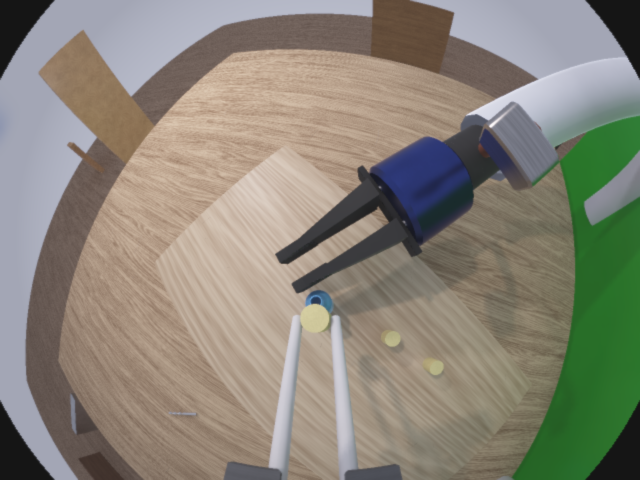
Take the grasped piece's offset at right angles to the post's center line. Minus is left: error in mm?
6.0 mm

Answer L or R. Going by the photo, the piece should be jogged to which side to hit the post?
L

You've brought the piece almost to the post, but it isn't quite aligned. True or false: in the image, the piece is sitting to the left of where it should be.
False

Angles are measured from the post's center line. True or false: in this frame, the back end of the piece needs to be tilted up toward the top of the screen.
False

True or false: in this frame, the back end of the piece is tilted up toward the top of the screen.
True

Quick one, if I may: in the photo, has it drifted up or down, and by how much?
Down, 13.9 mm
